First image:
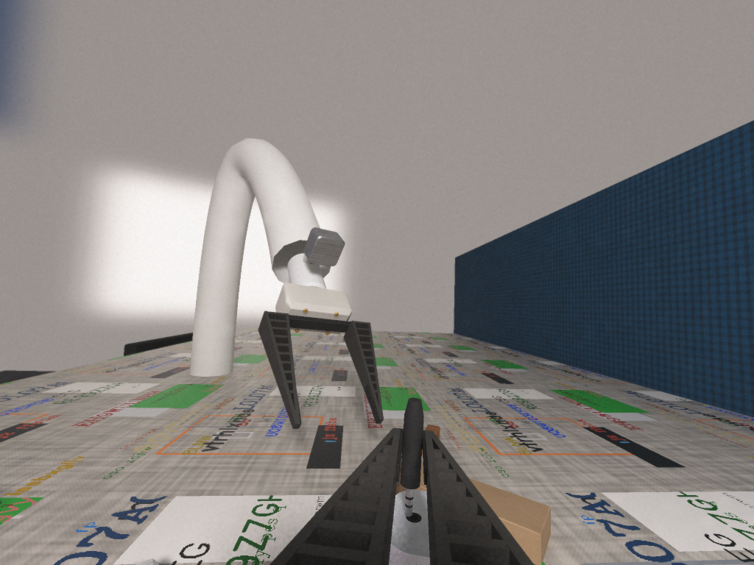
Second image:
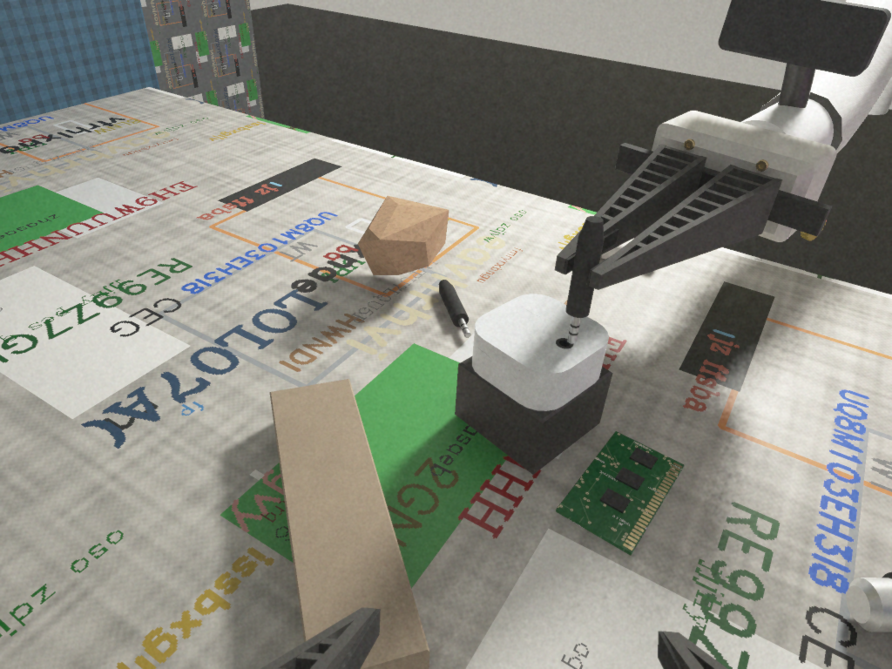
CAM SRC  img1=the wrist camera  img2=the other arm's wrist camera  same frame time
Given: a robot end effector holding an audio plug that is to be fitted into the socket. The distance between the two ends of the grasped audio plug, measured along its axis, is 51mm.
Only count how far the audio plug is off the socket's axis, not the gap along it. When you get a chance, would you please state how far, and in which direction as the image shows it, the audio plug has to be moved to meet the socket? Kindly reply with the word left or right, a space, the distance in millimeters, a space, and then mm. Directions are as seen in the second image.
left 2.6 mm
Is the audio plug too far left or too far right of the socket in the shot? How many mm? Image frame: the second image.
Right, 2.6 mm
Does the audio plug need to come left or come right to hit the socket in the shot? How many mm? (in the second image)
Left, 2.6 mm
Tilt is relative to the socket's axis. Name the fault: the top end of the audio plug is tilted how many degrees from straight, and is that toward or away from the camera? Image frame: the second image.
3 degrees away from the camera
